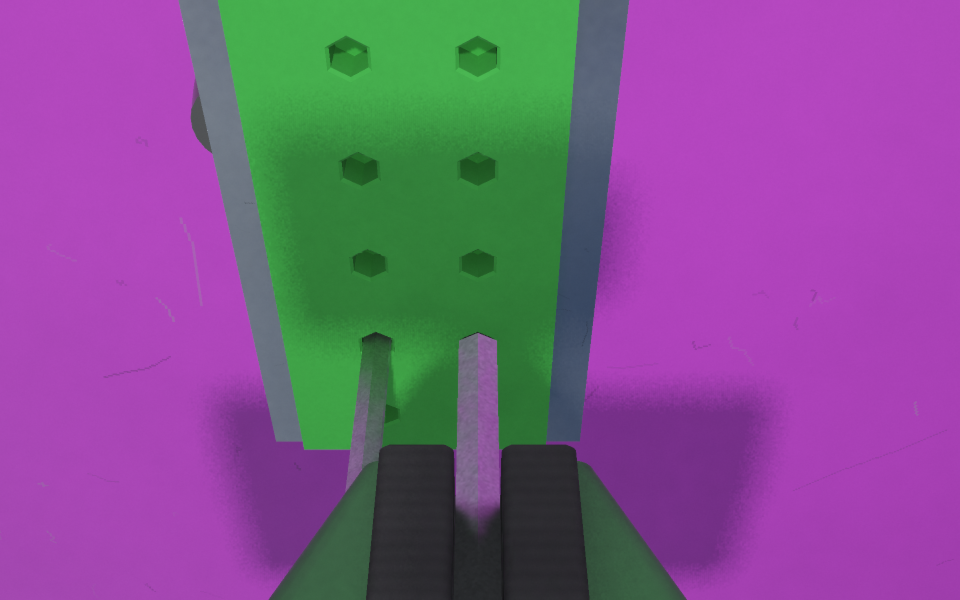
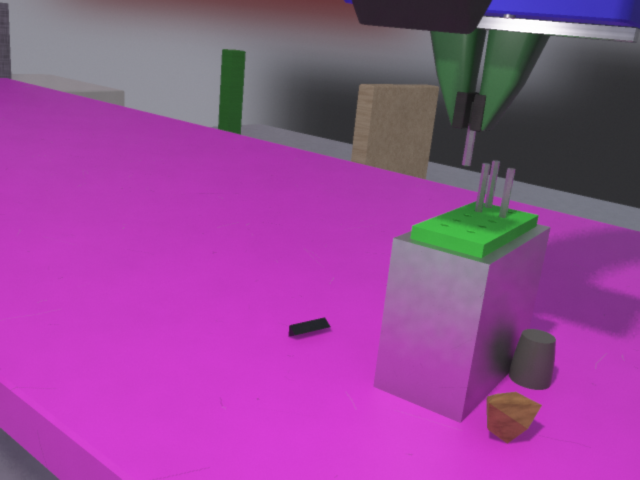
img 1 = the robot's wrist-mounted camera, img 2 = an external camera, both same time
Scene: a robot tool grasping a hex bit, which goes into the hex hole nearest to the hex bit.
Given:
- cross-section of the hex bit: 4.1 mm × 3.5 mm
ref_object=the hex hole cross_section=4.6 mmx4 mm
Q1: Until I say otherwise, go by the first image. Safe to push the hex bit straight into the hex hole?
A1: Yes. It's lined up and straight, so push it straight in.
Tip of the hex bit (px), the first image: [477, 346]
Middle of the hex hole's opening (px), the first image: [477, 171]
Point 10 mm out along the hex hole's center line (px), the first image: [477, 225]
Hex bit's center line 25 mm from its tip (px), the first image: [477, 582]
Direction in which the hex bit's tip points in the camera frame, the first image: [0.00, -0.68, 0.73]
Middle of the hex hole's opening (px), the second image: [457, 220]
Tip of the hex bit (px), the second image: [466, 165]
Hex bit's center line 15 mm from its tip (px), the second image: [471, 135]
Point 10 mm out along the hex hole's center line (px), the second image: [460, 200]
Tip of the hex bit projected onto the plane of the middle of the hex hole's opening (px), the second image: [457, 220]
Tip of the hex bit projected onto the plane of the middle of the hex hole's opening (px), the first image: [477, 171]

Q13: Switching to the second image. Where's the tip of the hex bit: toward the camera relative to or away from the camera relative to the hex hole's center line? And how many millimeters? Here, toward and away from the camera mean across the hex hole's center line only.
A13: 0.0 mm
